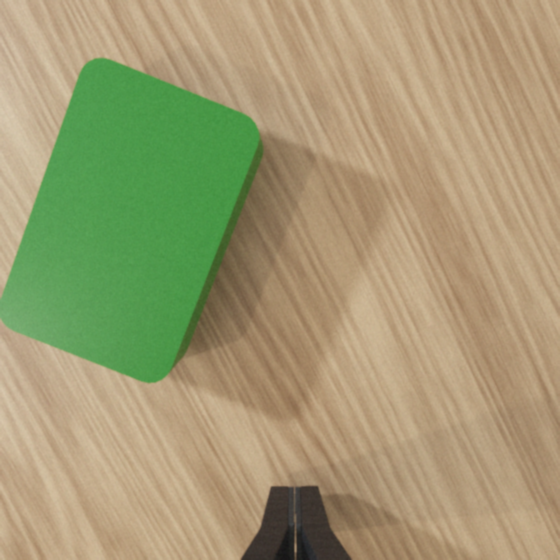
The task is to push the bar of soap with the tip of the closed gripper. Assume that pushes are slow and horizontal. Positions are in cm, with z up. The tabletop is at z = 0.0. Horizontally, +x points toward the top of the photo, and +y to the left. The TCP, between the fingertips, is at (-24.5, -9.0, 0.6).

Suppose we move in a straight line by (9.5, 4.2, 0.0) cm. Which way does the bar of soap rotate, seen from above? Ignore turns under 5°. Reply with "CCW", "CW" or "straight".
straight
